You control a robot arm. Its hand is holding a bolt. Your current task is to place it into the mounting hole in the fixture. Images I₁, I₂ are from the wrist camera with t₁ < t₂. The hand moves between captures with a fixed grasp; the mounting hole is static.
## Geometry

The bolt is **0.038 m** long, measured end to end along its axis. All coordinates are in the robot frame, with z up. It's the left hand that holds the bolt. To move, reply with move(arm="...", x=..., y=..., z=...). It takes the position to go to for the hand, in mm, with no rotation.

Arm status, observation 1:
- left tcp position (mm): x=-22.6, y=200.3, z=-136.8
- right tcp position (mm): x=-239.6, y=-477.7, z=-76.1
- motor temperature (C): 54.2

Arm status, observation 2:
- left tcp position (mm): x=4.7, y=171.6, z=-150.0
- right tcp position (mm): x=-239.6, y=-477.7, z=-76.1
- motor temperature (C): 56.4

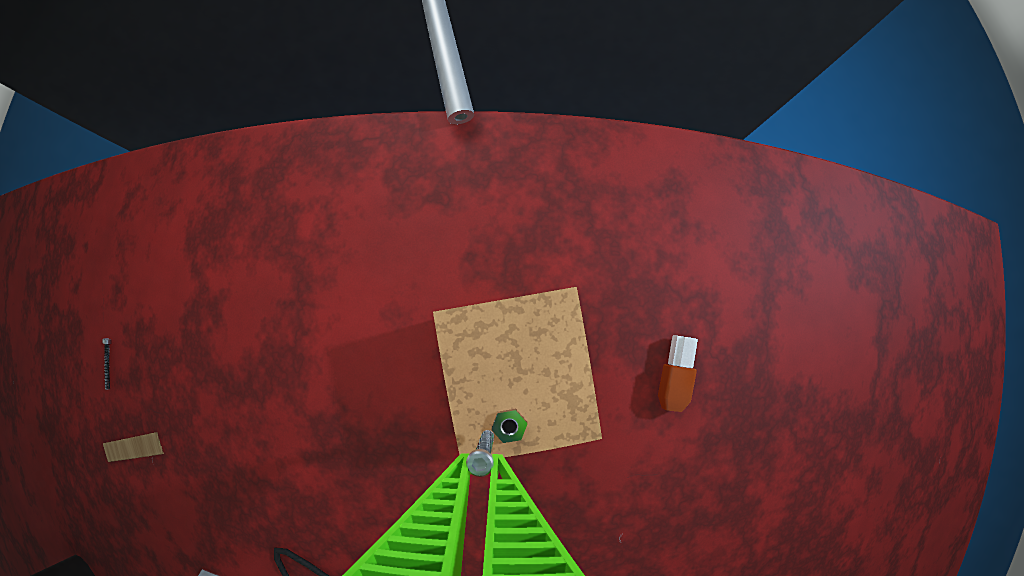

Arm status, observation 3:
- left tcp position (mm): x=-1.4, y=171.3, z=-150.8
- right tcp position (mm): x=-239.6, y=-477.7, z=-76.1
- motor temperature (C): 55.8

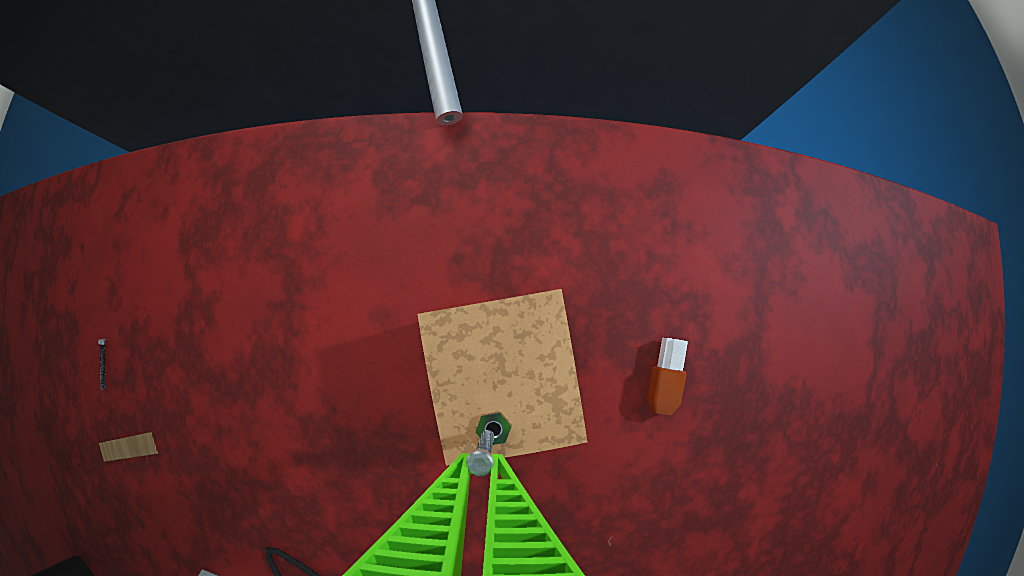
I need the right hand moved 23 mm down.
move(arm="right", x=-239.6, y=-477.7, z=-99.1)
